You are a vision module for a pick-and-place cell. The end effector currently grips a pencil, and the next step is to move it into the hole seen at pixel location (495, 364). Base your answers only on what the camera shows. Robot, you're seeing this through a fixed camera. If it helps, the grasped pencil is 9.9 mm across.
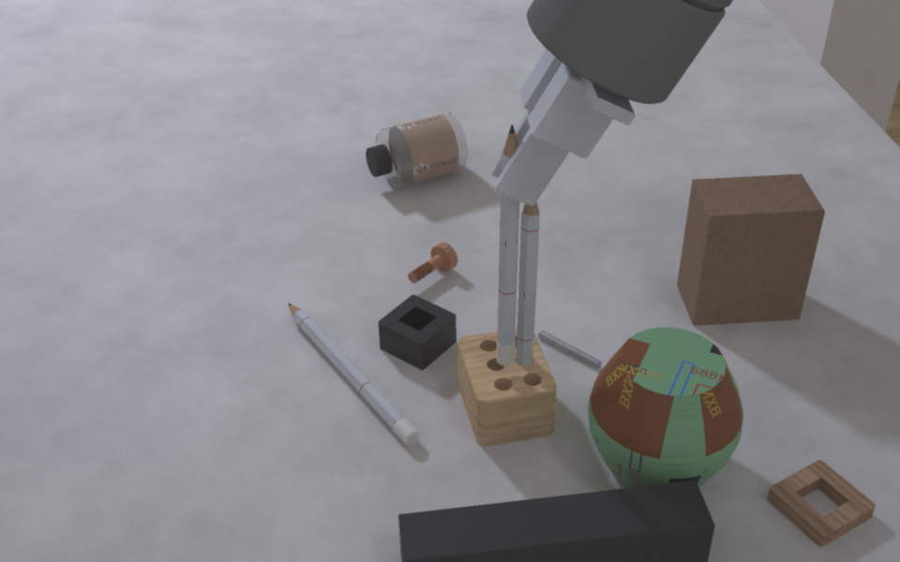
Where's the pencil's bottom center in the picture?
(505,361)
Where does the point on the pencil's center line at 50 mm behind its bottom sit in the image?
(507,289)
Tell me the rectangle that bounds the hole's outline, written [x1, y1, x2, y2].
[486, 358, 505, 370]
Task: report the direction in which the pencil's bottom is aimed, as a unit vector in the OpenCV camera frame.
[0.01, 0.80, 0.61]
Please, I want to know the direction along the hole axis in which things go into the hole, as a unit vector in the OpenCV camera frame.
[0.01, 0.80, 0.61]
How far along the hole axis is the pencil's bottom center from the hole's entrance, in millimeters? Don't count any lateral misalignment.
6.8 mm
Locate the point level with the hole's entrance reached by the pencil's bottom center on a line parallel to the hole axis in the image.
(505,370)
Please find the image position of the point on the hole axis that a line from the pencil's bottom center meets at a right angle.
(496,355)
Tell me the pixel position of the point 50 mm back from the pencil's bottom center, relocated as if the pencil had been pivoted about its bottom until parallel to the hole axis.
(507,289)
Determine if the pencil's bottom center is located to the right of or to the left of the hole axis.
right
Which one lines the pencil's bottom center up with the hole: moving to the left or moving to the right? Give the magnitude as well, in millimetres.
left, 5.3 mm
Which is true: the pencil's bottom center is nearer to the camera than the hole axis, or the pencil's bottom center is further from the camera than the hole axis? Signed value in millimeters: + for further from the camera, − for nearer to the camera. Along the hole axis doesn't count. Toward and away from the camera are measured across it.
-4.6
